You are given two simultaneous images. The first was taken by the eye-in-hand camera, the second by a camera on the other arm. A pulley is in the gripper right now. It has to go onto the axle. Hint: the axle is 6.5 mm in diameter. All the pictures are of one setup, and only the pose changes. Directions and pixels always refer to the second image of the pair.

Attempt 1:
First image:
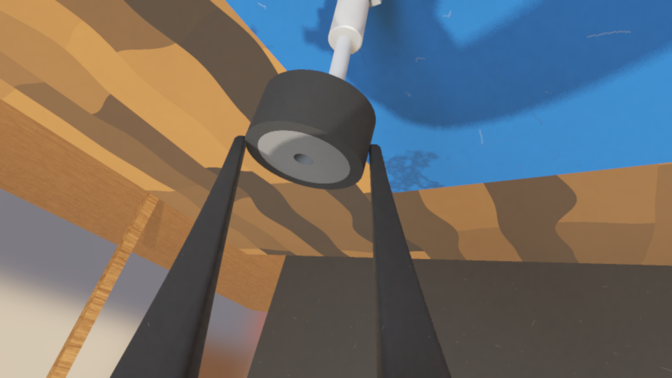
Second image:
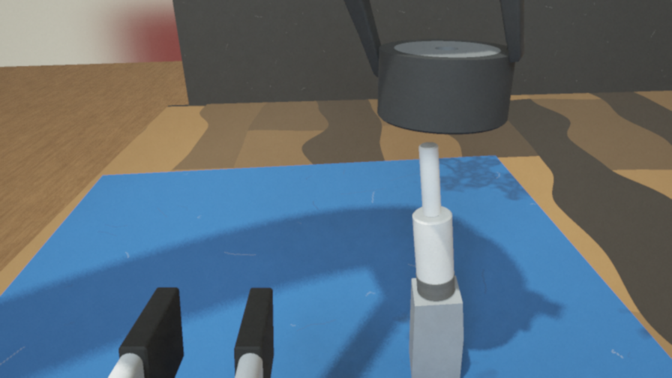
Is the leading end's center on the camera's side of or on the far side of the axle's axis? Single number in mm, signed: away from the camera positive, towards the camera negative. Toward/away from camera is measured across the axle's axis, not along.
1

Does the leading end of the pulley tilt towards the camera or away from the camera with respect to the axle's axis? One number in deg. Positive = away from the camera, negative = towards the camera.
-3

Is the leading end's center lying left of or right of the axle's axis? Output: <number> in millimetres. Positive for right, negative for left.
5

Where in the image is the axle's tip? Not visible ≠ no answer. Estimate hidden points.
(428, 145)

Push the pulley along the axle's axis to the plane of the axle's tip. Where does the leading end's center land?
(442, 143)

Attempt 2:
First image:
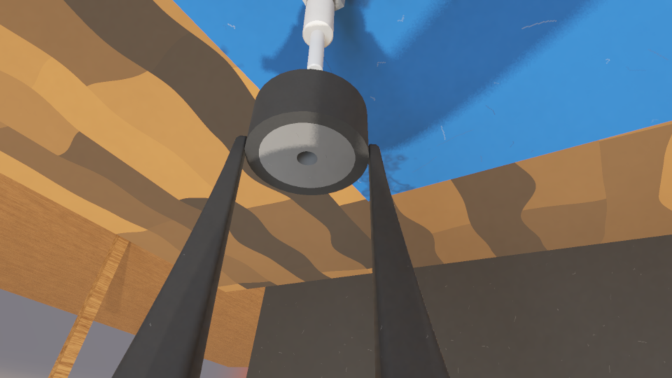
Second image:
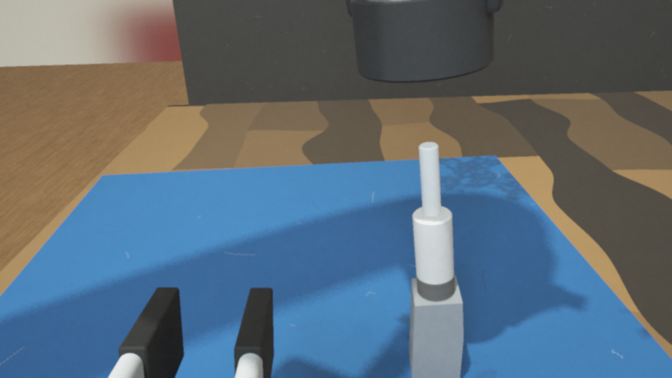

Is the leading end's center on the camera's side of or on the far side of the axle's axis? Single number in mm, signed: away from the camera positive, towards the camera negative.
0

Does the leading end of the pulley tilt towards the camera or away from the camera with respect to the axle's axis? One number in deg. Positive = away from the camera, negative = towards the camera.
0

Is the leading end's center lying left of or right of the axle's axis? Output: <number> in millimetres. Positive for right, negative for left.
0

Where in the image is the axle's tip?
(428, 145)

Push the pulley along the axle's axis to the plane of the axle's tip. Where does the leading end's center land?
(428, 145)

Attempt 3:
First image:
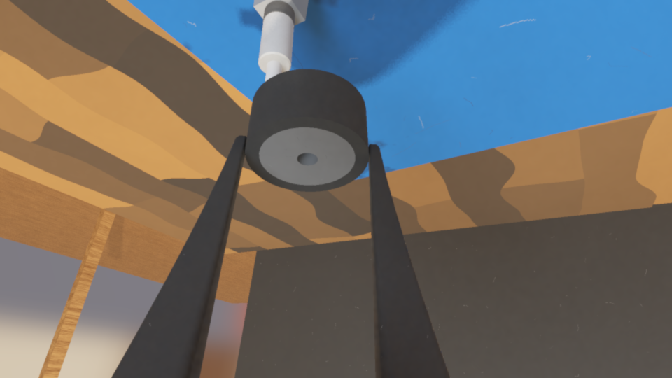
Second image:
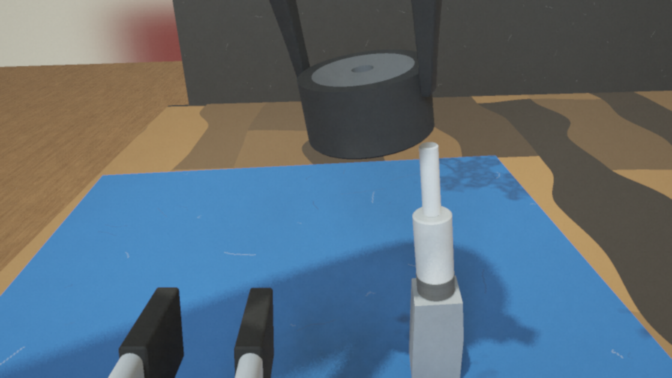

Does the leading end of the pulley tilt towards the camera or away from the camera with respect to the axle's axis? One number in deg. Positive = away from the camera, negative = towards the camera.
3

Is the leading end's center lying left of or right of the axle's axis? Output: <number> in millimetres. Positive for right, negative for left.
-19

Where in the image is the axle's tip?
(428, 145)

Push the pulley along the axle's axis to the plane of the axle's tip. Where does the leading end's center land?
(373, 150)

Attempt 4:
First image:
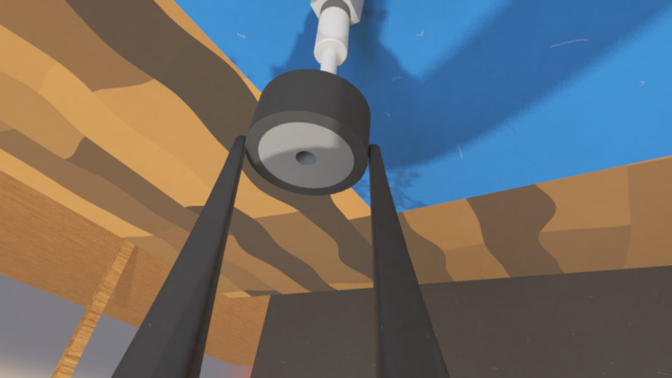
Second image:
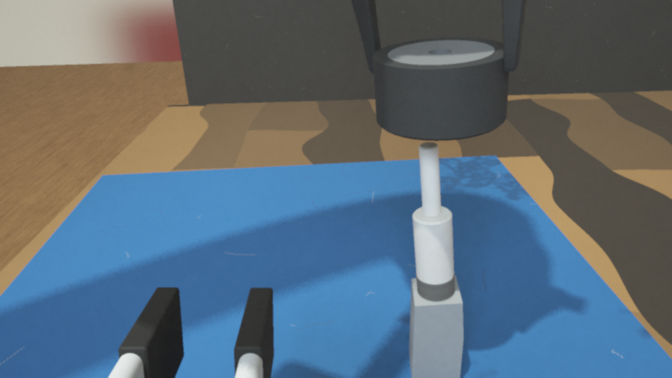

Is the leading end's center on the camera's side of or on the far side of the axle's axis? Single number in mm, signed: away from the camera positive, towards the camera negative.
2

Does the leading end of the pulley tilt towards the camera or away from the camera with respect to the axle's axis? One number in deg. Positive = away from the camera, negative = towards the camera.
1

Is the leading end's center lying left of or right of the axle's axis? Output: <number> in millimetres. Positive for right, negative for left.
4

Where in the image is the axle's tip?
(428, 145)

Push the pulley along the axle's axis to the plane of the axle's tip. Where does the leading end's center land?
(441, 142)

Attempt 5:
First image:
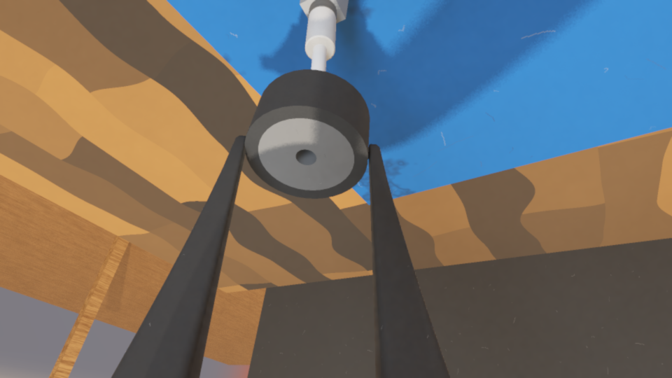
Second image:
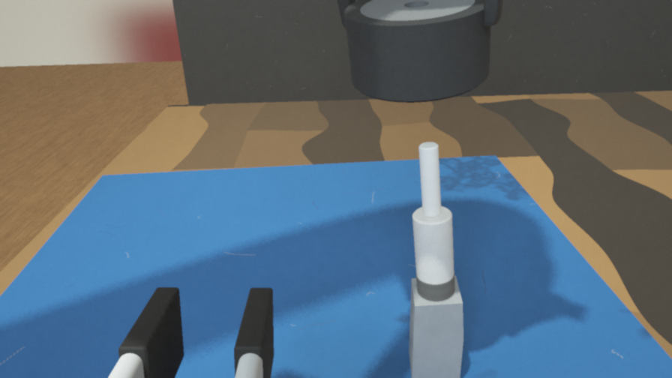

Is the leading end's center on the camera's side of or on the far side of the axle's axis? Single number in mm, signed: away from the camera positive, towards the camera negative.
-4

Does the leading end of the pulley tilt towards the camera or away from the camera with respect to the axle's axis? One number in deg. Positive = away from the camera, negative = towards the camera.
7

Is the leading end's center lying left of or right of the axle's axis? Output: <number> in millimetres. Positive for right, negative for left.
-2

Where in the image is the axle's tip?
(428, 145)

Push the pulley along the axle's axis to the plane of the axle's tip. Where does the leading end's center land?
(423, 149)

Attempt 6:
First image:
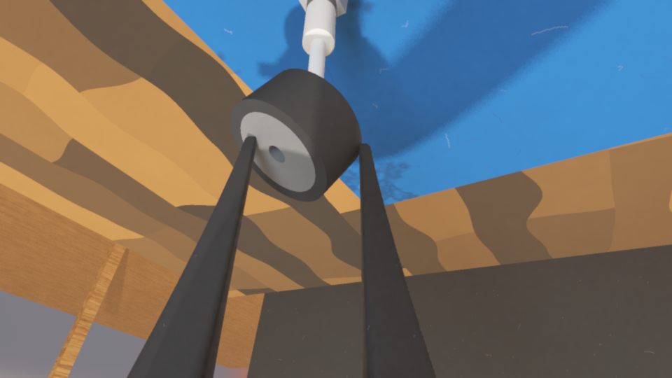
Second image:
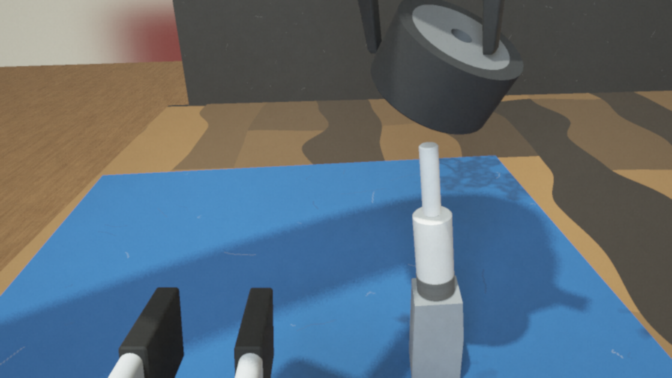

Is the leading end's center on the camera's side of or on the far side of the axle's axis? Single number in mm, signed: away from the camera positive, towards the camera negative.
4

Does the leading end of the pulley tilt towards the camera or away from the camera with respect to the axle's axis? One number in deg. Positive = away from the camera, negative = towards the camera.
17

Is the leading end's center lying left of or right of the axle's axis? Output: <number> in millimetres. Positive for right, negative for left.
1

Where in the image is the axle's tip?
(428, 145)

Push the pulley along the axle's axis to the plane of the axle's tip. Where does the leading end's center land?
(430, 140)
